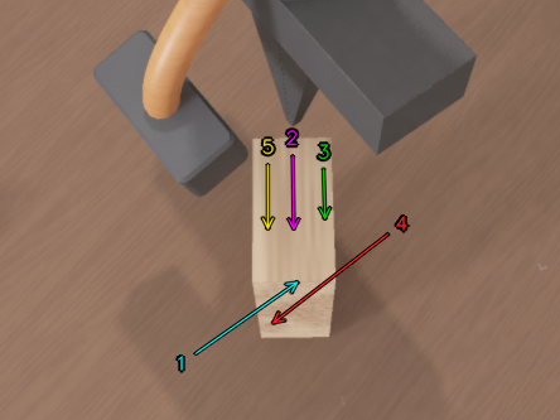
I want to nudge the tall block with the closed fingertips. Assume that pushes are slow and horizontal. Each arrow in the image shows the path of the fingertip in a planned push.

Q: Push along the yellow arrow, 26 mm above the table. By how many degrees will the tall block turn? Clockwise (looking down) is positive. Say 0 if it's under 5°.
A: -15
